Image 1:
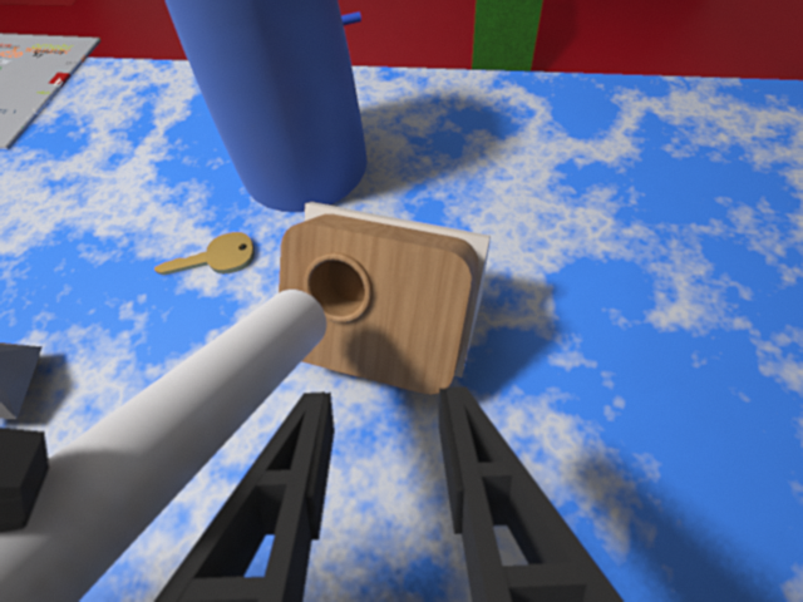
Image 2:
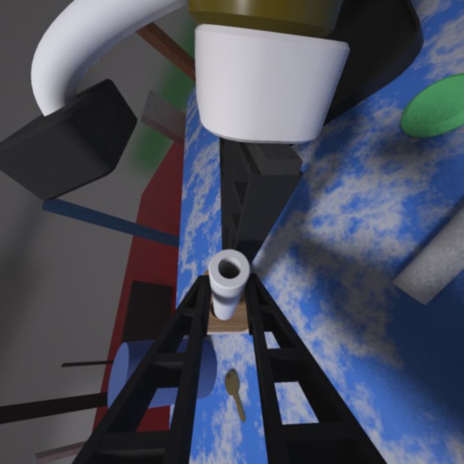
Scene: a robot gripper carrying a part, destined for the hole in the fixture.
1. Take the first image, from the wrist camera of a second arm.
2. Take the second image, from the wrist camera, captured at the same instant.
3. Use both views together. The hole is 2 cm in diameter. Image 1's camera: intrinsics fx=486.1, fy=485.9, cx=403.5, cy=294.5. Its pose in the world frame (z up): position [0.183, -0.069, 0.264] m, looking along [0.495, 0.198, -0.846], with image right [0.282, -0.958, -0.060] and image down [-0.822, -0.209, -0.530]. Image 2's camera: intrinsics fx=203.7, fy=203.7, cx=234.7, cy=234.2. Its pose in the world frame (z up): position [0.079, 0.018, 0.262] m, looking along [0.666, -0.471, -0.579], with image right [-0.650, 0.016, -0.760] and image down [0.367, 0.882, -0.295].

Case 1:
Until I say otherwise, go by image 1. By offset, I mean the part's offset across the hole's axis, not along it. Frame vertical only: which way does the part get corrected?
Toward the top

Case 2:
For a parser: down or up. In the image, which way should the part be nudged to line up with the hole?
up

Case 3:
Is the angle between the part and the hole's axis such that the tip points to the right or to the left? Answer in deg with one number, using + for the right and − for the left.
-1

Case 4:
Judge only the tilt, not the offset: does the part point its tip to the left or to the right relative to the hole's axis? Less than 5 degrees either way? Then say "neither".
neither

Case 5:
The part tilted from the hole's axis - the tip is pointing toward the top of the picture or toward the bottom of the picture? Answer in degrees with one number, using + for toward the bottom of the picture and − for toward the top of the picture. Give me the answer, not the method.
-3

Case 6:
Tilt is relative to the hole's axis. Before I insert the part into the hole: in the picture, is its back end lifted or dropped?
Dropped

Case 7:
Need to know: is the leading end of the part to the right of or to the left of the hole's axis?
Left

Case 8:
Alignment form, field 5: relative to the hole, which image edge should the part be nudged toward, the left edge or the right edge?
Right edge
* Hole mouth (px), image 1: (336, 289)
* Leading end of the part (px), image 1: (297, 319)
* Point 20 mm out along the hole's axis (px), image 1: (310, 309)
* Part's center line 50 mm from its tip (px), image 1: (191, 412)
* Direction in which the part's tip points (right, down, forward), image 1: [0.25, -0.35, 0.91]
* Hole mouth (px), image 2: (220, 307)
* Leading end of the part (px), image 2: (224, 309)
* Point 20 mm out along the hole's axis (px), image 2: (219, 304)
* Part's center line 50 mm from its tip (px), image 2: (225, 297)
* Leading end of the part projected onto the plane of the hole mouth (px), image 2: (224, 311)
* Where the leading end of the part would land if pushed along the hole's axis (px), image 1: (322, 299)

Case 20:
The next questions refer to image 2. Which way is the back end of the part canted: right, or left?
It's canted right.

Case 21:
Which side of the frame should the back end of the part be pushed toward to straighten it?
Left

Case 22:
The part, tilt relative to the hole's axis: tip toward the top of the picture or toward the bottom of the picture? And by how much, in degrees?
Down, 1 degree

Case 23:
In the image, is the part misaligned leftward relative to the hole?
No

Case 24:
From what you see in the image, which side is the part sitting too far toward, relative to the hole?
The right
